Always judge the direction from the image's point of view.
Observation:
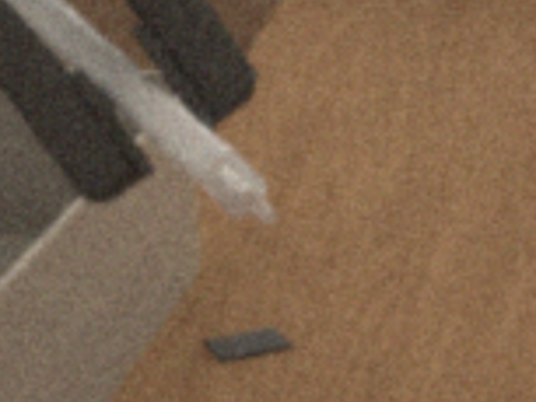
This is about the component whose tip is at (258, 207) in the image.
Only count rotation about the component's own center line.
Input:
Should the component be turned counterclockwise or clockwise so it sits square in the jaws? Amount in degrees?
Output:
7° clockwise
